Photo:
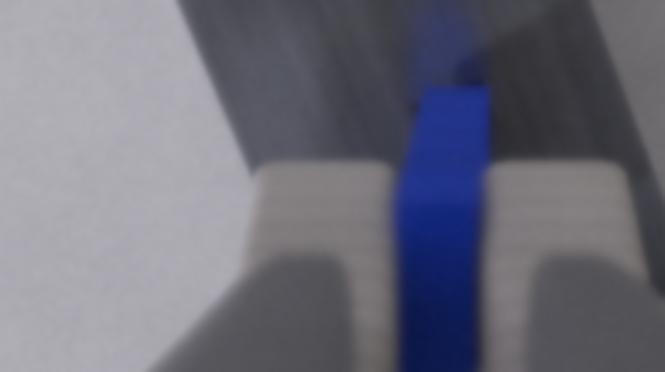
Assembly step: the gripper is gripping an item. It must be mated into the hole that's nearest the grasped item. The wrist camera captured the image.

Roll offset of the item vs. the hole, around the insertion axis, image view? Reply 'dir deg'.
cw 21.1
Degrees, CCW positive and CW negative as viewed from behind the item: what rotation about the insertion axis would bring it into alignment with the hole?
21.1°
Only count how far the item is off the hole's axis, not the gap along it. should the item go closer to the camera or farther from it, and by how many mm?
farther from the camera, 1.1 mm
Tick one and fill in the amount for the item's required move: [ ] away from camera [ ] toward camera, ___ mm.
Away from camera, 1.1 mm
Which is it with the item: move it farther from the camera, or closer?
Move it farther from the camera, 1.1 mm.
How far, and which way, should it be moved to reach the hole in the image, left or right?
1.8 mm right
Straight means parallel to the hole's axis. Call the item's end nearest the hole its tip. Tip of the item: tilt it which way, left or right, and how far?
3.2° to the left
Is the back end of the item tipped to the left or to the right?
left
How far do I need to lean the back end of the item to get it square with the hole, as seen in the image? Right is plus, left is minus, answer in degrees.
3.2°
